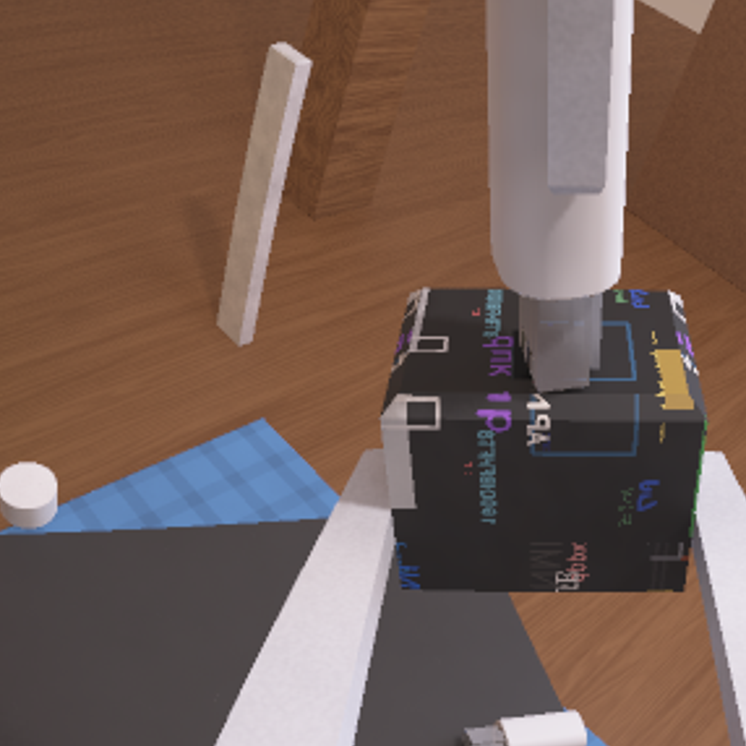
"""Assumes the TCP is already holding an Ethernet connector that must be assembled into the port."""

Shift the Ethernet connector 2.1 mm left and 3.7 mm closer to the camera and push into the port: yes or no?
No. That move goes the wrong way. Roll the Ethernet connector 13° clockwise, as seen from its back end. Shift the Ethernet connector 2.1 mm left and 3.7 mm farther from the camera. Then guide it straight in.
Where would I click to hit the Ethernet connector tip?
(553, 364)
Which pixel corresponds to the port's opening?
(537, 353)
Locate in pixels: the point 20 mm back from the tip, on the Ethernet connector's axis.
(554, 226)
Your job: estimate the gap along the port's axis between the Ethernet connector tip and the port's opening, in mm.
0.8 mm
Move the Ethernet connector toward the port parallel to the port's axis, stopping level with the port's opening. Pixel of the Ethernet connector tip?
(553, 369)
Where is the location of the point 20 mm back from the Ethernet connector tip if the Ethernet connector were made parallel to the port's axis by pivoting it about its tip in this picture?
(555, 225)
